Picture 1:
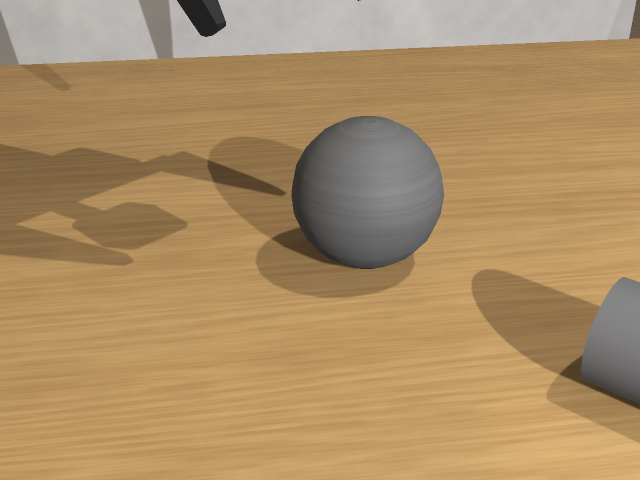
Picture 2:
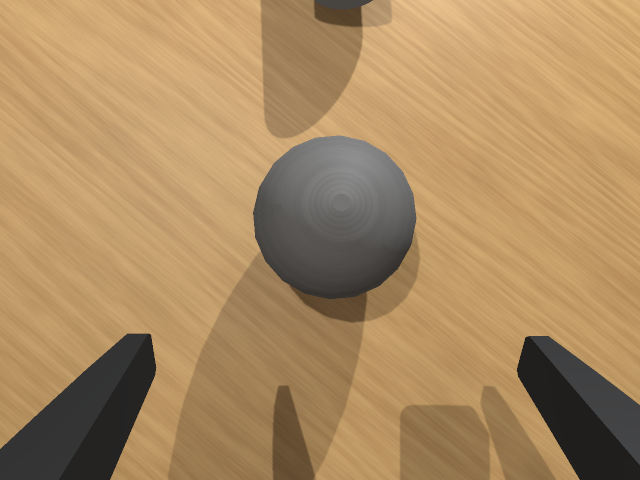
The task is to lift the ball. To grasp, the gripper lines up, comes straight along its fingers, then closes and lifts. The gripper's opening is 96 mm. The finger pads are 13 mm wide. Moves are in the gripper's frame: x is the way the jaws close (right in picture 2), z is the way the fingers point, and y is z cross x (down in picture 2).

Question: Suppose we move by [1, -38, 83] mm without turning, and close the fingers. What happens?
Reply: It slips out of the fingers as they lift.

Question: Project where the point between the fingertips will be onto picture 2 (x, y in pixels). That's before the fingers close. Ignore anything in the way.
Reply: [333, 142]

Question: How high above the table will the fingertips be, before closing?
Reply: 60 mm

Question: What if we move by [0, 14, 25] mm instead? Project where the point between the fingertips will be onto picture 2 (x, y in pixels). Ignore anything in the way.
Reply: [332, 336]

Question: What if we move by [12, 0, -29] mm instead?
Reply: [412, 445]
